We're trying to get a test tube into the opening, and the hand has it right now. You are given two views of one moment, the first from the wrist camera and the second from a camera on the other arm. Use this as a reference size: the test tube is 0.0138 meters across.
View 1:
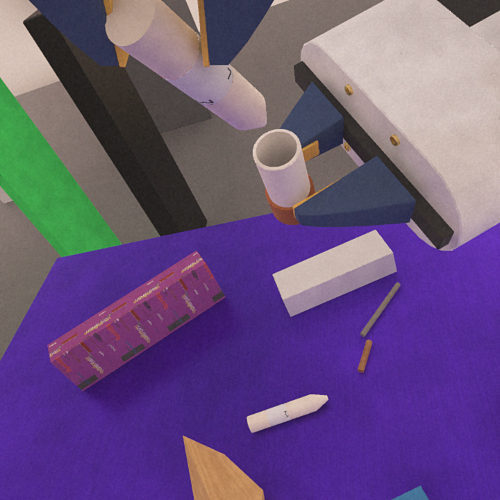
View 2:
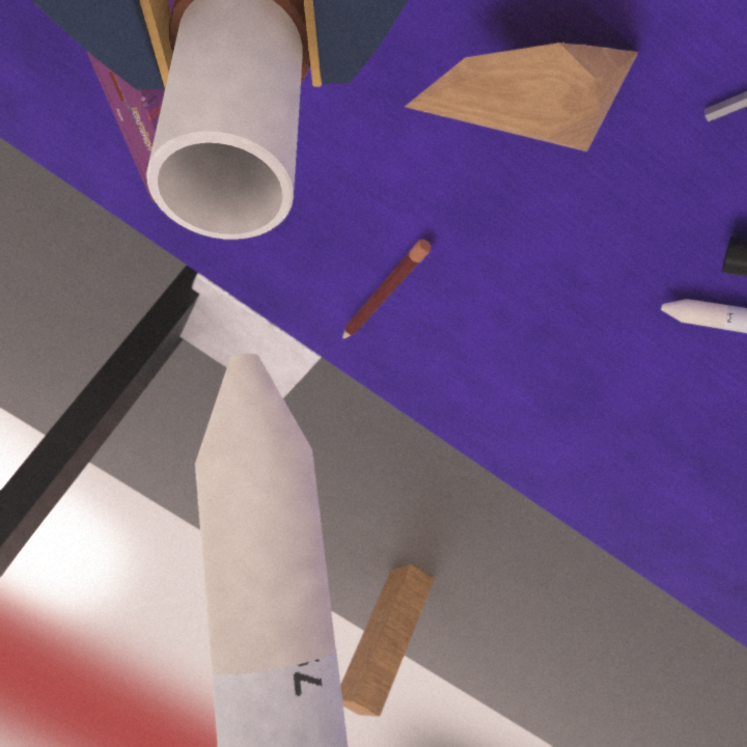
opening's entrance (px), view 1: [276, 149]
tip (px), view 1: [262, 122]
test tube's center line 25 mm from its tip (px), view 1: [228, 94]
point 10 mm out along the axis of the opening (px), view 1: [271, 134]
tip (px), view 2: [244, 357]
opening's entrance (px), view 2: [221, 191]
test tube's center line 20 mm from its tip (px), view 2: [261, 522]
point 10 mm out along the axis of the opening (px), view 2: [213, 247]
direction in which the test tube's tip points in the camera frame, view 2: [-0.14, -0.97, 0.22]
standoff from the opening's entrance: 25.2 mm
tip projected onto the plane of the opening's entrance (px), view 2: [259, 207]
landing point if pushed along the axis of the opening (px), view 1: [275, 161]

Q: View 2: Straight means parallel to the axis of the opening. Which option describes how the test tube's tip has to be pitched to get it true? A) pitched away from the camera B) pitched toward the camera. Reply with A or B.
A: A

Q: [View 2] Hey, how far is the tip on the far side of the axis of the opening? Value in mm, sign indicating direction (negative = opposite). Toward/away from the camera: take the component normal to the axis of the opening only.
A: 1.8

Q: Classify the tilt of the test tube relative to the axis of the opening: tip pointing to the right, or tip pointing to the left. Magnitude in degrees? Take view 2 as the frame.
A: 11 degrees left

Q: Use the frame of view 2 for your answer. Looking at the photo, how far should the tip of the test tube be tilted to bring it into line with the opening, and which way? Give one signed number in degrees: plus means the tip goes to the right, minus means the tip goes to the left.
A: 11°

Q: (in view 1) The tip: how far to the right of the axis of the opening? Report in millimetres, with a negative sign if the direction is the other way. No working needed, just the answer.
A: -1.8

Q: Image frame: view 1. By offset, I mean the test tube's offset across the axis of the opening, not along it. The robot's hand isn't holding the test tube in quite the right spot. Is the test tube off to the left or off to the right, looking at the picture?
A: It's off to the left.

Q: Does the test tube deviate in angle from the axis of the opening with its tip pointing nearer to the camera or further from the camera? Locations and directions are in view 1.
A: further
